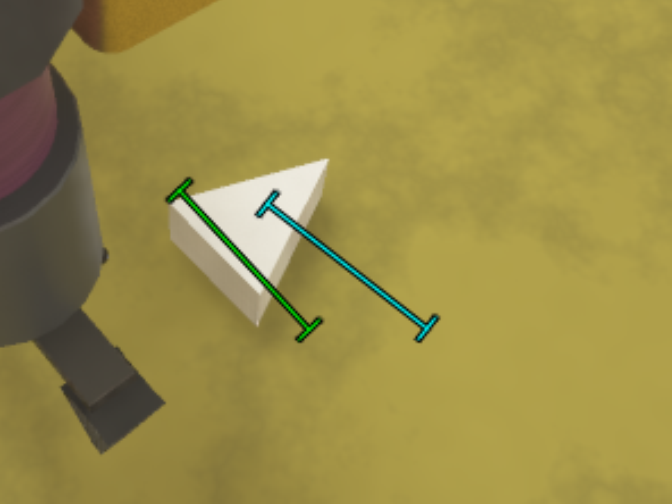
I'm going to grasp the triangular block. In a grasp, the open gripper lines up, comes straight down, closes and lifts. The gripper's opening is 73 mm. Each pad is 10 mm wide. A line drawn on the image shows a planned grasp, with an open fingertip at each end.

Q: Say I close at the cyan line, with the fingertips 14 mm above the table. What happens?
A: A finger hits the triangular block on the way in.
